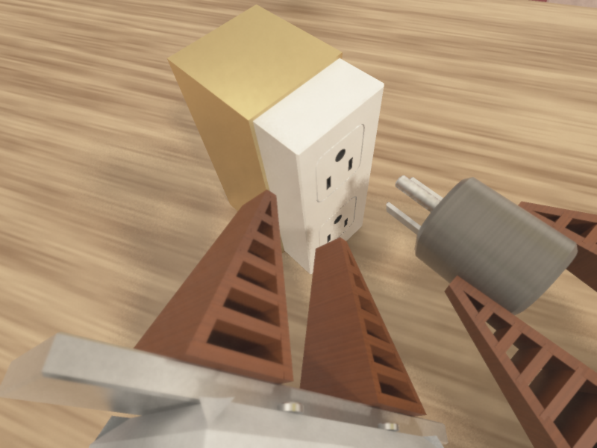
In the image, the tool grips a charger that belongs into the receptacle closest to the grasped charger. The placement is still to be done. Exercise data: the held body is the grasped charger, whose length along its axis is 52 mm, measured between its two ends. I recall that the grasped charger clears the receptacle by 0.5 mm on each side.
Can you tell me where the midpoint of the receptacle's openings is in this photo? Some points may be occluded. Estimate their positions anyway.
(340, 165)
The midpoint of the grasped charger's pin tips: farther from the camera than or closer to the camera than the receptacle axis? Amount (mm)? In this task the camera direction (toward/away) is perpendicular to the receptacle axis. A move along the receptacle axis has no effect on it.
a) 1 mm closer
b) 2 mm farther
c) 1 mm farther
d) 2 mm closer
d
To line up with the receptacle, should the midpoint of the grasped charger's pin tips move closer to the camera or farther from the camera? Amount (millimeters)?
Farther, 2 mm
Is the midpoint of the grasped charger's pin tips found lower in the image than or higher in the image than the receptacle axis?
Higher
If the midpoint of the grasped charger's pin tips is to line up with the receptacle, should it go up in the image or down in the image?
Down
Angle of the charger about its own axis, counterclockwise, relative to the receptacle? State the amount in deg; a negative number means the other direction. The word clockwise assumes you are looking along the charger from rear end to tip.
+13
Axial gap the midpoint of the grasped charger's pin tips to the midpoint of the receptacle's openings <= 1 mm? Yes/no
No
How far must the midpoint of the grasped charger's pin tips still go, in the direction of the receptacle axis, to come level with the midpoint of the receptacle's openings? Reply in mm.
25 mm
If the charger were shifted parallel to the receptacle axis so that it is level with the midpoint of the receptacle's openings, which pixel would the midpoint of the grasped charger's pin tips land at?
(346, 151)
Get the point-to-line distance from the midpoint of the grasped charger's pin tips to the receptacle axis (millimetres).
6 mm
